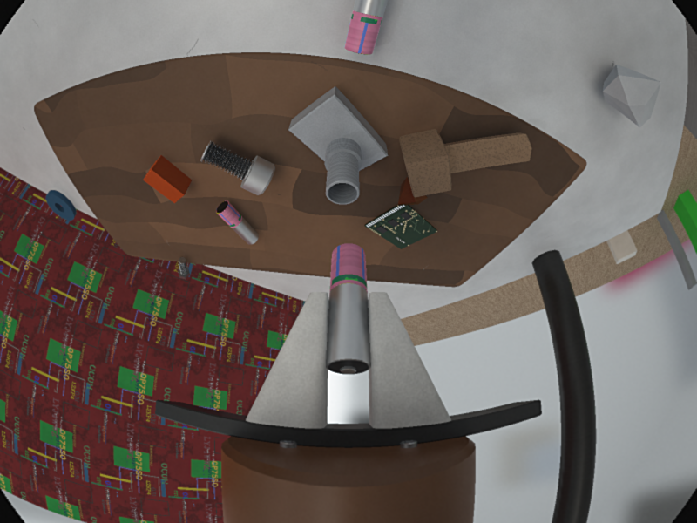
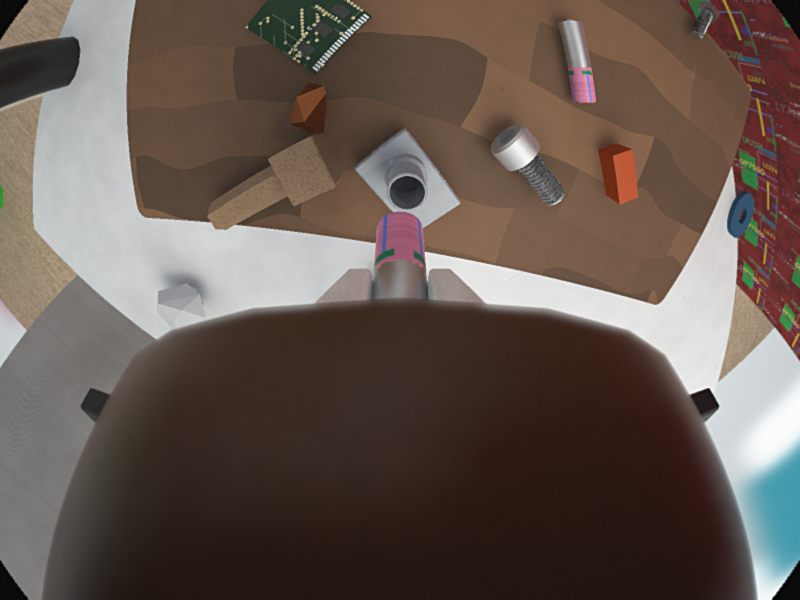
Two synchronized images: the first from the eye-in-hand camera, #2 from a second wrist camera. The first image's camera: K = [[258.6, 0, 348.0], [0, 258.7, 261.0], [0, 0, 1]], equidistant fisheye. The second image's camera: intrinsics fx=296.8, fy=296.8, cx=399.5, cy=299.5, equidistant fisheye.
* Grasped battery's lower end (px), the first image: x=348, y=255
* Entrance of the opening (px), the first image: x=342, y=193
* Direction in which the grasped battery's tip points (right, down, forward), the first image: [0.00, -0.73, 0.69]
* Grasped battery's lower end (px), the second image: x=399, y=229
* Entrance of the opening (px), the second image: x=407, y=192
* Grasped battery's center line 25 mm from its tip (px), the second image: x=399, y=290
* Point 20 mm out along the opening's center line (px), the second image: x=408, y=209
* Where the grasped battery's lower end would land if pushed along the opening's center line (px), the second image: x=399, y=193
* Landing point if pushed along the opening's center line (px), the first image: x=348, y=193

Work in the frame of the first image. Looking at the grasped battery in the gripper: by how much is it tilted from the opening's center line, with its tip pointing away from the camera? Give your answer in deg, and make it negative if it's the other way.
13

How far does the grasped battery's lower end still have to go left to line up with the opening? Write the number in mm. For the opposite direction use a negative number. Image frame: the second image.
-3

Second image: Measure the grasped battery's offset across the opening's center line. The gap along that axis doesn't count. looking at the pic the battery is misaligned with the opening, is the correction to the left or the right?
to the right
